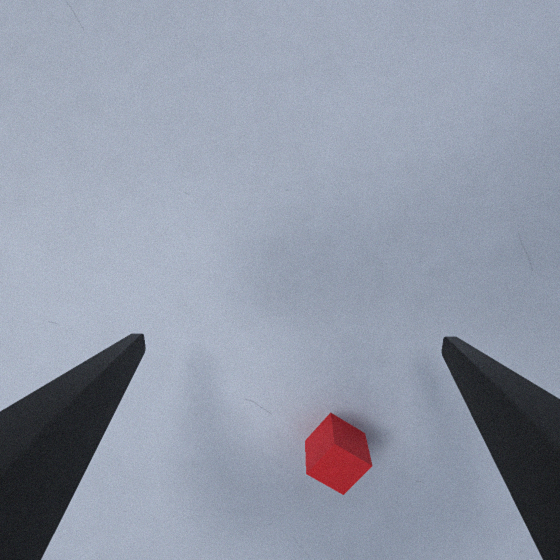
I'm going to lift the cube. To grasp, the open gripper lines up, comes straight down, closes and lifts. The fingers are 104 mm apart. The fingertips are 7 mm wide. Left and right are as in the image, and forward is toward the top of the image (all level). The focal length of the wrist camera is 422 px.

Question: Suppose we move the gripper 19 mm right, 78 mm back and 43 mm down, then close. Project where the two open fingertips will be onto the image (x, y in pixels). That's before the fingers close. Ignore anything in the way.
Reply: (225, 435) and (430, 438)

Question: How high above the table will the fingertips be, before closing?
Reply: 14 mm

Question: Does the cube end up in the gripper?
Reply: No

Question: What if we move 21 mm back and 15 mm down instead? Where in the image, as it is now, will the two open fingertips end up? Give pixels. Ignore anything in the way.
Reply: (162, 368) and (422, 372)

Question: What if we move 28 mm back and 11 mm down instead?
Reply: (161, 389) and (423, 393)

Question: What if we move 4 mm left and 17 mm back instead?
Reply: (139, 383) and (424, 386)

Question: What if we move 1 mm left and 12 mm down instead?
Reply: (153, 324) and (428, 327)
